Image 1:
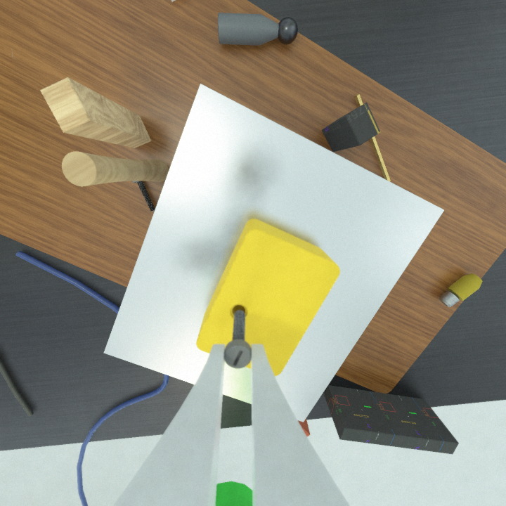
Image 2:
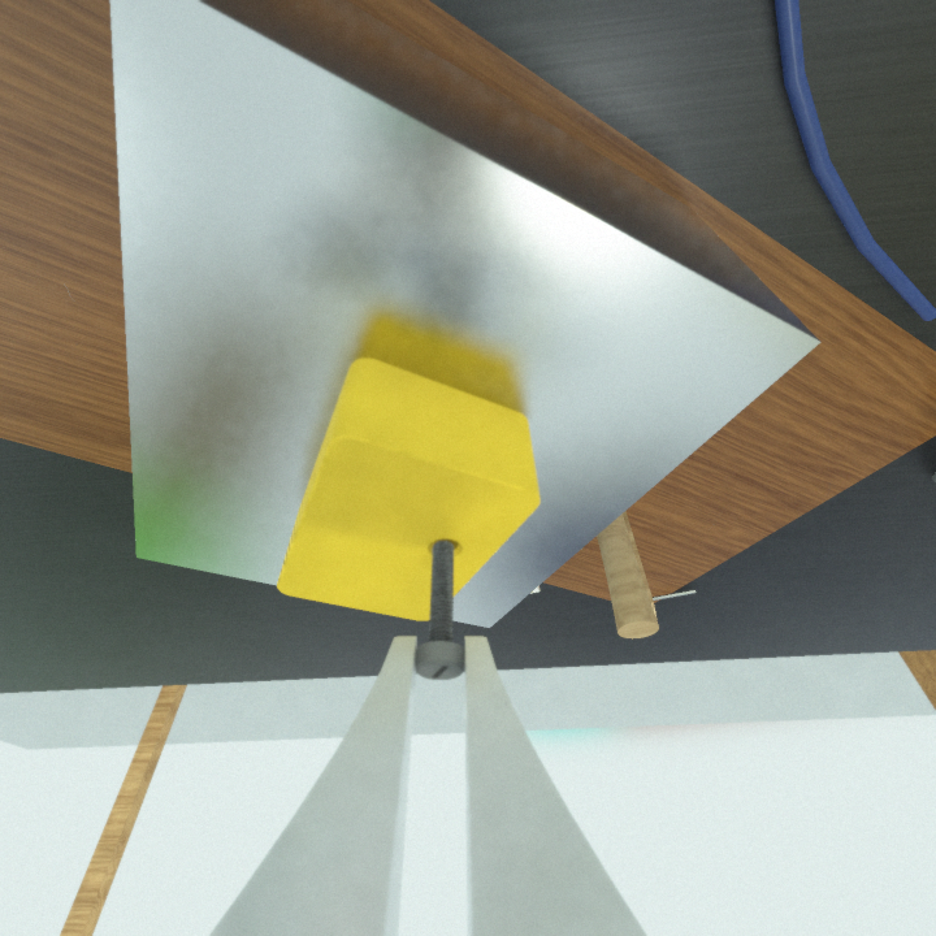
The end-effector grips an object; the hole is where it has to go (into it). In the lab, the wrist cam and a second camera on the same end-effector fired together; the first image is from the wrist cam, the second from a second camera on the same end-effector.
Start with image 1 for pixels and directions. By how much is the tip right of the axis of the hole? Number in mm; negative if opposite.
+0.6
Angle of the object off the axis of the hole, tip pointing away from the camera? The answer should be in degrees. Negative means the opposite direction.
0
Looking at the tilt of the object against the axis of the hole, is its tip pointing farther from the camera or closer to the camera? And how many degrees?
0°
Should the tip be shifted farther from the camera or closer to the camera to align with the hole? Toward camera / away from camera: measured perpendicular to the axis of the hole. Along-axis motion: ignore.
closer
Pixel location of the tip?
(239, 314)
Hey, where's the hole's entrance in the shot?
(238, 312)
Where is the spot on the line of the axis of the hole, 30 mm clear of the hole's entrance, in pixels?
(236, 349)
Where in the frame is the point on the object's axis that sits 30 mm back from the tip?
(238, 352)
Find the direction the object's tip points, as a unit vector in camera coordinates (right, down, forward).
[-0.02, -0.28, 0.96]
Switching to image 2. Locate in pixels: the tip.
(443, 546)
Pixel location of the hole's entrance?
(445, 548)
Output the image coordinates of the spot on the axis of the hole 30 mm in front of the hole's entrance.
(442, 657)
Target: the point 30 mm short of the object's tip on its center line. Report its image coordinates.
(440, 655)
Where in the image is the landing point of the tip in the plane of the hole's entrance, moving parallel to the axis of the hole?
(443, 545)
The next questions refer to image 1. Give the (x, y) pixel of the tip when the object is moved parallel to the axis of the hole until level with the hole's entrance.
(239, 314)
